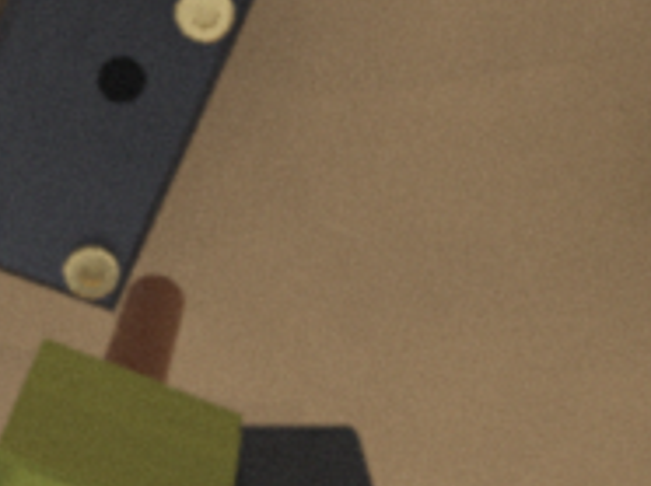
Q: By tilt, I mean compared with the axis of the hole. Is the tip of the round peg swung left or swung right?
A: It's swung right.

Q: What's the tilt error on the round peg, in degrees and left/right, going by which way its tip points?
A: 7° right

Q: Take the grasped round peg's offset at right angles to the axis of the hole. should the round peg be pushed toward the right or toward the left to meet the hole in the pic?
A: toward the left

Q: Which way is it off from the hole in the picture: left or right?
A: Right

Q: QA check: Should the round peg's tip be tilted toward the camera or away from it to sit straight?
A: The tip should be tilted 5° toward the camera.

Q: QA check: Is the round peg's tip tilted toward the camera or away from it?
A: The tip is tilted 5° away from the camera.

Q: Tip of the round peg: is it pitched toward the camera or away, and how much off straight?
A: Away, 5°
